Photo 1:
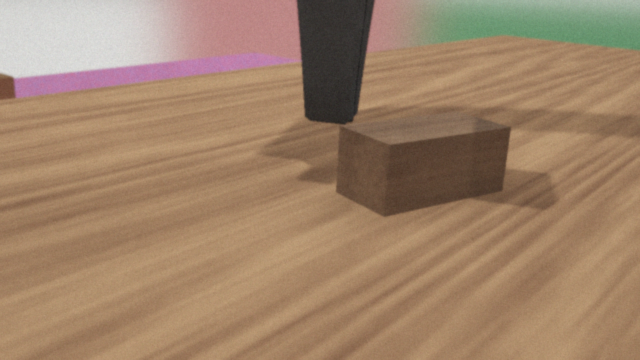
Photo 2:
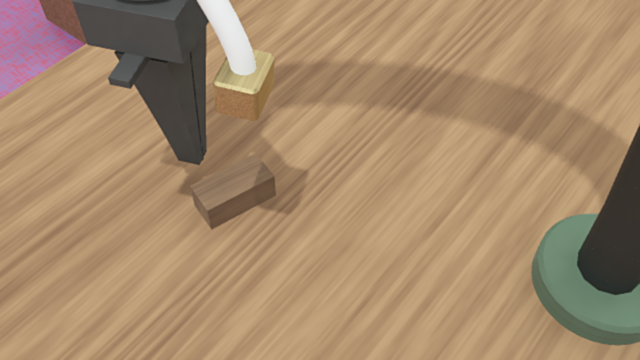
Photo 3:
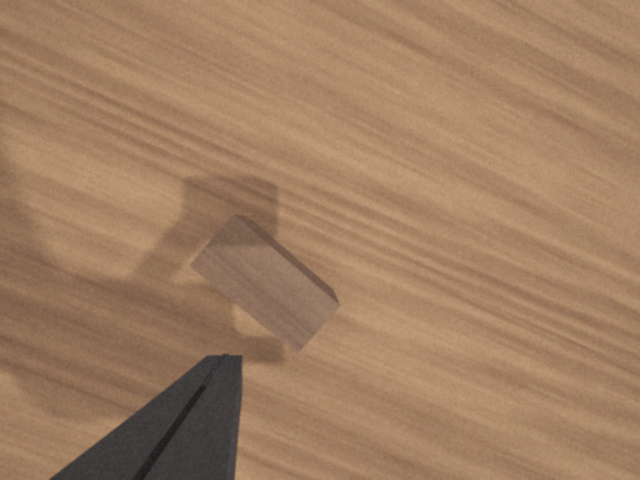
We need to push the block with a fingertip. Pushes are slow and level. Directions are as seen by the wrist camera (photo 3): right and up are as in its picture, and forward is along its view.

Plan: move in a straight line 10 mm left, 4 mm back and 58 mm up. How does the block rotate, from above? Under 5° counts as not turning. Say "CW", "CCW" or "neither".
CW

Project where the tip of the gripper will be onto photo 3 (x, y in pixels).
(197, 230)

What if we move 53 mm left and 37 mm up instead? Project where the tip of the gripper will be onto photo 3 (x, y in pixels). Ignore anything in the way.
(97, 281)
